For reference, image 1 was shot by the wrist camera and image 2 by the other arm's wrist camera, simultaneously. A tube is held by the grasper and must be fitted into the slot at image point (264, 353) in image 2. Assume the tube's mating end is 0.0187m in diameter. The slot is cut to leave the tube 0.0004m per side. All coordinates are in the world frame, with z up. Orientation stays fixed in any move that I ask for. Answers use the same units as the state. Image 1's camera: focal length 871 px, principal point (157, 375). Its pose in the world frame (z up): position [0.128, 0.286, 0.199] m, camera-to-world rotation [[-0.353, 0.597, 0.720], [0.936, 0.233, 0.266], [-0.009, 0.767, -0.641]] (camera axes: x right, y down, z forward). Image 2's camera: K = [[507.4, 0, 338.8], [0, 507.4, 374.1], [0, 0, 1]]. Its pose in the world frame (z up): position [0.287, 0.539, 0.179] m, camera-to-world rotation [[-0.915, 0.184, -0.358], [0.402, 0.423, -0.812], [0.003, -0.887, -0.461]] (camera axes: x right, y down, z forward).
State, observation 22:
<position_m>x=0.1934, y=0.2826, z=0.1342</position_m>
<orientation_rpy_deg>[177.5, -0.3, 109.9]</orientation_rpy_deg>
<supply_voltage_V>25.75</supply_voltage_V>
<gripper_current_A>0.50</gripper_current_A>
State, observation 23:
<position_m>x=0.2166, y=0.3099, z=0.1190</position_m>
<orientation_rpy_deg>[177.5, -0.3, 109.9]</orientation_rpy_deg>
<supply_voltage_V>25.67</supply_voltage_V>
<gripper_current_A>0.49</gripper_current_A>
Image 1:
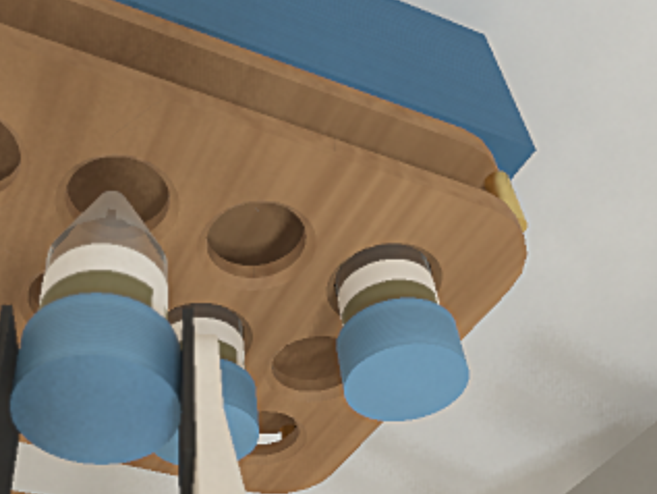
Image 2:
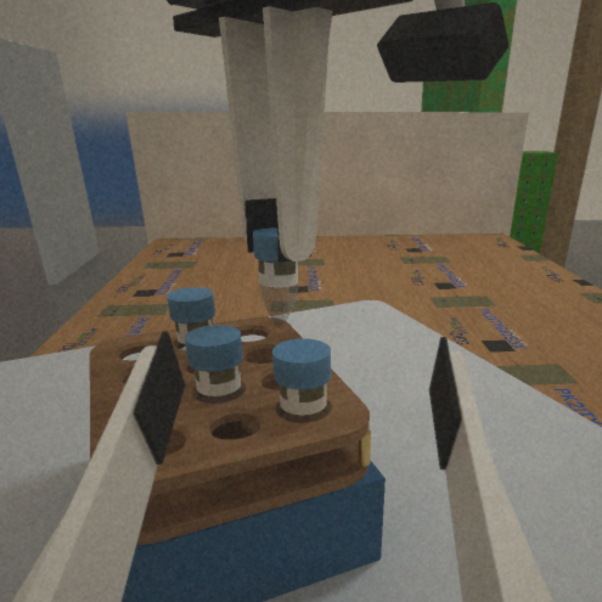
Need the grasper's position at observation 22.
x=0.1934, y=0.2826, z=0.1342
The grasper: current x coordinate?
0.2166
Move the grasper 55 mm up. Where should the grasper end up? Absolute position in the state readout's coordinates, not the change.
x=0.2166, y=0.3099, z=0.1740
